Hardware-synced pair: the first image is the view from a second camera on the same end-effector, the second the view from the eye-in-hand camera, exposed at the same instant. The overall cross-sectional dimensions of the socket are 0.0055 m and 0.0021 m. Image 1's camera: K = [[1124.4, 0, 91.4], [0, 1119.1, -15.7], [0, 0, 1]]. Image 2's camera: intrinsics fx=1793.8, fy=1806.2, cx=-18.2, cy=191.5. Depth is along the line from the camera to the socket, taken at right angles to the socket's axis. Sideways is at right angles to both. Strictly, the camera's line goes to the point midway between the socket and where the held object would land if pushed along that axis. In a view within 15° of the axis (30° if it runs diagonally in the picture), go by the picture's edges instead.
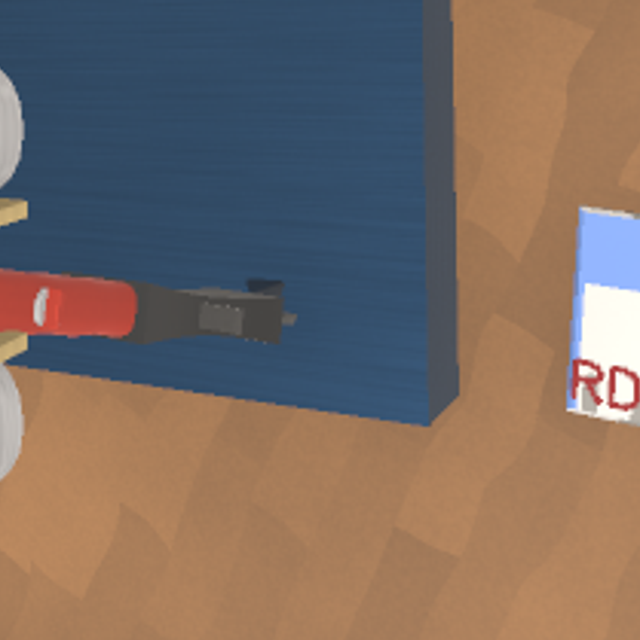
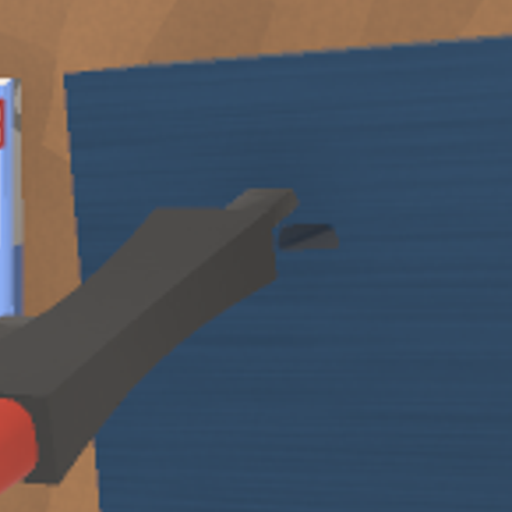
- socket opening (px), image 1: [264, 287]
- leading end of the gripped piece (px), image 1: [279, 317]
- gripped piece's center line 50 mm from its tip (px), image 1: [109, 307]
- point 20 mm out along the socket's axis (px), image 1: [206, 308]
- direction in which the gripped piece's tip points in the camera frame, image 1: [0.47, 0.27, 0.84]
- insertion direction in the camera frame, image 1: [0.48, 0.11, 0.87]
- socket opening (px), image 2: [307, 237]
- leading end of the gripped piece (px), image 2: [271, 196]
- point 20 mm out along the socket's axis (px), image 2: [219, 272]
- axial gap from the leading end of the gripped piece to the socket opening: 1.0 mm
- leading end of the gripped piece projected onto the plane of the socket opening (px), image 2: [276, 195]
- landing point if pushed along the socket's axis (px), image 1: [282, 316]
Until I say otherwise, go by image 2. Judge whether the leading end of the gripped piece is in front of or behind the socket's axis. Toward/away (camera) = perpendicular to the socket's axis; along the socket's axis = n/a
behind
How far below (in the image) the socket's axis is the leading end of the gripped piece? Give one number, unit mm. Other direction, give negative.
-4.2
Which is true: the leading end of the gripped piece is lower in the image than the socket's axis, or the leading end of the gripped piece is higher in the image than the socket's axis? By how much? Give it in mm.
higher, 4.2 mm
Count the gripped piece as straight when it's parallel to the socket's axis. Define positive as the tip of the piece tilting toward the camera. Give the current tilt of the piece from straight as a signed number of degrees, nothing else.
3
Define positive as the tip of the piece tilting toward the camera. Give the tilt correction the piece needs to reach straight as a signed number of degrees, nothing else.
-3
